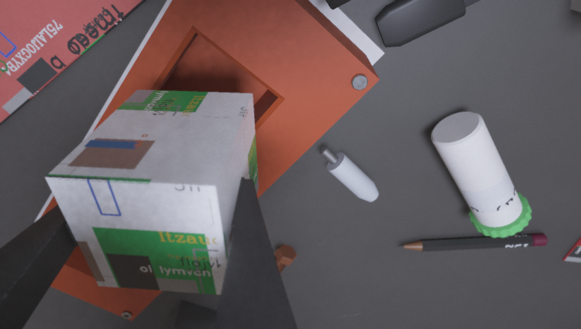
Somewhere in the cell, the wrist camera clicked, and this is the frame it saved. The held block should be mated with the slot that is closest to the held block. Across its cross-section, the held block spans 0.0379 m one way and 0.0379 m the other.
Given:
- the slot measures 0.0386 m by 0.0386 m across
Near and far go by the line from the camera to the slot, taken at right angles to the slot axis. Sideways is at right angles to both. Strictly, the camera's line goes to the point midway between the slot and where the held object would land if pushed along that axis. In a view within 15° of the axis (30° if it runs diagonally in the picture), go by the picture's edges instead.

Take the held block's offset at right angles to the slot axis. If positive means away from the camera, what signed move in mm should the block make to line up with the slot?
-2.8 mm

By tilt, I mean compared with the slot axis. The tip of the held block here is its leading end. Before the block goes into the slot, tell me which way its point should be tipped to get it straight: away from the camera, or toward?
Away

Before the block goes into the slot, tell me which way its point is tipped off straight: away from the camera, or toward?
Toward

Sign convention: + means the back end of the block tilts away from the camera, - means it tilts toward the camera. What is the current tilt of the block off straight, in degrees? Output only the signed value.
+3.1

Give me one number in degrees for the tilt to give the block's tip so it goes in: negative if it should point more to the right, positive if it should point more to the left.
+3.0°

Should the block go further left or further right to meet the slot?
left

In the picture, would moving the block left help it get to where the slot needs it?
Yes
